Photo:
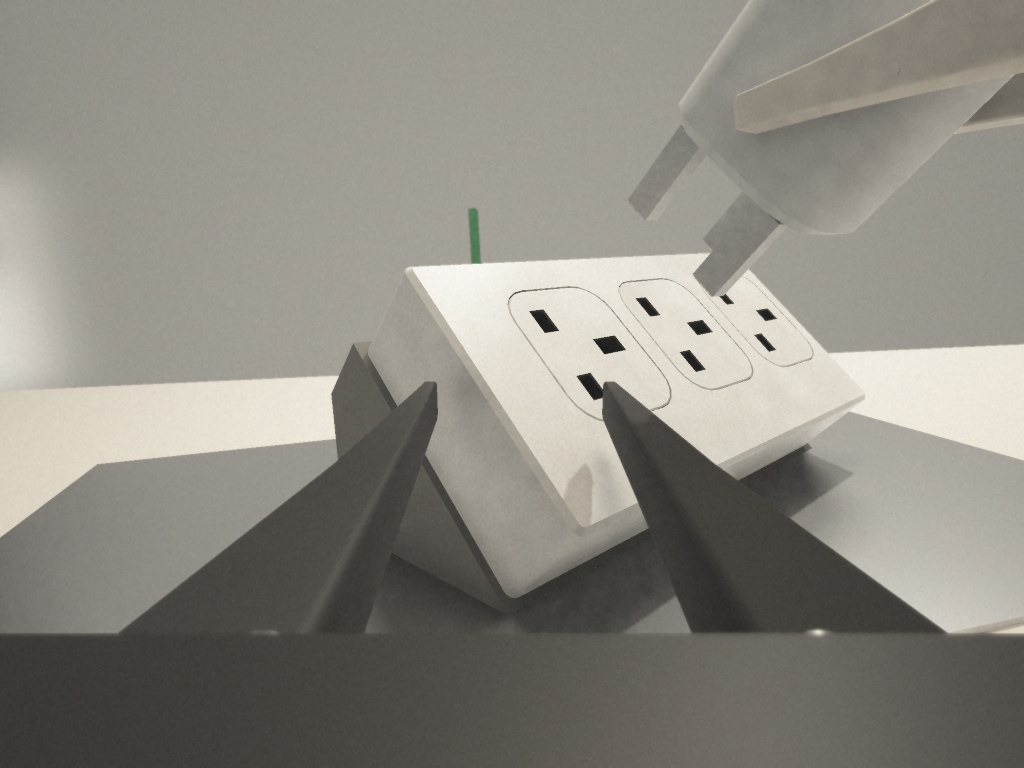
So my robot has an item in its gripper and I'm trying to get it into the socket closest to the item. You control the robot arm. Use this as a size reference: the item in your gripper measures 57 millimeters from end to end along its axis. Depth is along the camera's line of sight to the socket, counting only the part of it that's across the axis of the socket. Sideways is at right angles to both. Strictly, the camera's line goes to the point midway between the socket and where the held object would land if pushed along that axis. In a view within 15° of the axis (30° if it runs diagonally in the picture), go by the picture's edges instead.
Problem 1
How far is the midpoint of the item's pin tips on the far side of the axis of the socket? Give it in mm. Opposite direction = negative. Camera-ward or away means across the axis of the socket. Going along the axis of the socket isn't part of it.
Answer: -6.3
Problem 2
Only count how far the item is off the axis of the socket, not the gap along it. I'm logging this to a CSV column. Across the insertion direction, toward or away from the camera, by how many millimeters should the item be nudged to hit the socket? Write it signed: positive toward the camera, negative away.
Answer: -6.3
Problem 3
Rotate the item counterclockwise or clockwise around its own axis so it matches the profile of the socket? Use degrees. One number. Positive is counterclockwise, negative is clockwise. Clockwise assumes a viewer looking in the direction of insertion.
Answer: 0.7
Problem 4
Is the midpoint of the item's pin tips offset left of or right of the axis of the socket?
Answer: Right
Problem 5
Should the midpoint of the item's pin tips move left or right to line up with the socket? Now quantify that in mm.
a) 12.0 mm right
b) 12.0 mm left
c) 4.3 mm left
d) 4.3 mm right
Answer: c
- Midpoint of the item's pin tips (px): (697, 247)
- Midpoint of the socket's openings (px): (591, 348)
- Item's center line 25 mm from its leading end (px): (782, 146)
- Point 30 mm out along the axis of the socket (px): (660, 263)
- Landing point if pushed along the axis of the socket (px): (596, 369)
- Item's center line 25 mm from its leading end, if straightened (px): (782, 146)
